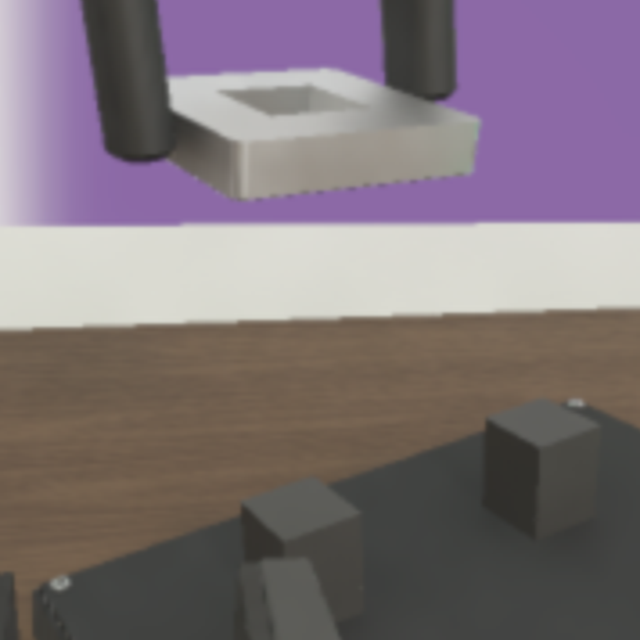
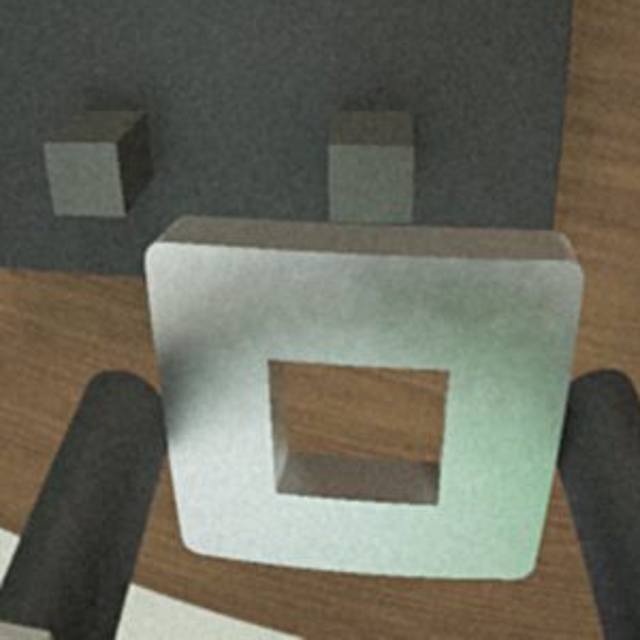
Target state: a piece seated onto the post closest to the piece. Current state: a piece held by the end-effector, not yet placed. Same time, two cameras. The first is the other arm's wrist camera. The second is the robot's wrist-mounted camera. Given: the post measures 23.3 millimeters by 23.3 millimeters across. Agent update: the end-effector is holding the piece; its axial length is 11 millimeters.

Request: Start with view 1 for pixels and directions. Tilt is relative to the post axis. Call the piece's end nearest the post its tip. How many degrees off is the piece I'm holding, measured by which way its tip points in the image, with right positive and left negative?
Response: -7°

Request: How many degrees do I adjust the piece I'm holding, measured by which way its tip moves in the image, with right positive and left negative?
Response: 7°

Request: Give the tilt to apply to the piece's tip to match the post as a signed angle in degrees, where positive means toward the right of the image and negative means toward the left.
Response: +7°

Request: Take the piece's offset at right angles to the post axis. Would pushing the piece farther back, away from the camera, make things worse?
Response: No

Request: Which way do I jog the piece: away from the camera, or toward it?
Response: away

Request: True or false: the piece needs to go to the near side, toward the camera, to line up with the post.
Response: False

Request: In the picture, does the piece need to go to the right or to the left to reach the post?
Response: It needs to go to the left.

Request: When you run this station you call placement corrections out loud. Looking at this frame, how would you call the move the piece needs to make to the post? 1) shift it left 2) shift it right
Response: 1

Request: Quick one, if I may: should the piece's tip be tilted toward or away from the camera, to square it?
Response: Toward
